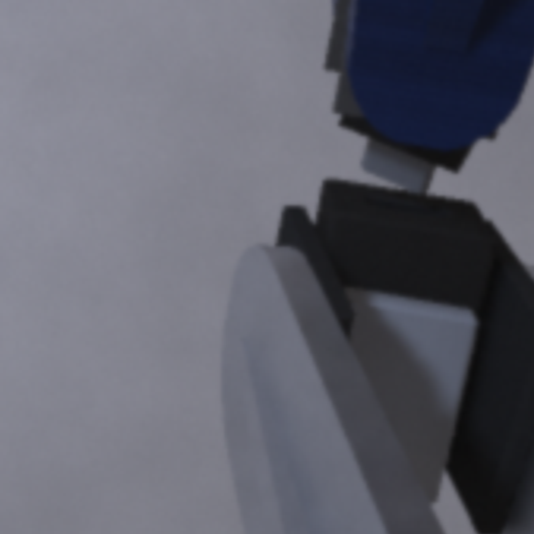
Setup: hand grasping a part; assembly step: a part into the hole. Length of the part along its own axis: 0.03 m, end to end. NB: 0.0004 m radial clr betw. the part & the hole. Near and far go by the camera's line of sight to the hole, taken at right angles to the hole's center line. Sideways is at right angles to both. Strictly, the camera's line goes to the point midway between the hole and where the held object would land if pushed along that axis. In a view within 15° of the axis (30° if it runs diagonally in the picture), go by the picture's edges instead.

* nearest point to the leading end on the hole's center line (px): (411, 181)
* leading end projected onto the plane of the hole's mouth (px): (388, 202)
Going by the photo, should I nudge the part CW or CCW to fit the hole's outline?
Nudge it 22.8° CCW.
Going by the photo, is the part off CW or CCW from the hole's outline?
It's off 22.8° CW.
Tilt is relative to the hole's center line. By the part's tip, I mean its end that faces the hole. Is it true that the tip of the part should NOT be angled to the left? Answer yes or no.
yes
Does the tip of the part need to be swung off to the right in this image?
Yes.
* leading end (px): (393, 177)
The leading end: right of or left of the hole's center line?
left
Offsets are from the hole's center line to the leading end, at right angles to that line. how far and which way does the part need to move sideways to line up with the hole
1.6 mm right
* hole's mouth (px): (406, 205)
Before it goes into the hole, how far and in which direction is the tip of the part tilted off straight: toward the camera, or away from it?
21.3° away from the camera
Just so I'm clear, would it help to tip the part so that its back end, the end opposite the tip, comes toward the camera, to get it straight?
No
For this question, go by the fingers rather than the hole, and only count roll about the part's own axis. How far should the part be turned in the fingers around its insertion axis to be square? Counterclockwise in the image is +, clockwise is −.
20.4°
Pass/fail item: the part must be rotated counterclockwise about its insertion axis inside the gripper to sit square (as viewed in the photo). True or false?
True
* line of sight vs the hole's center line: 70.7°
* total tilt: 21.7°
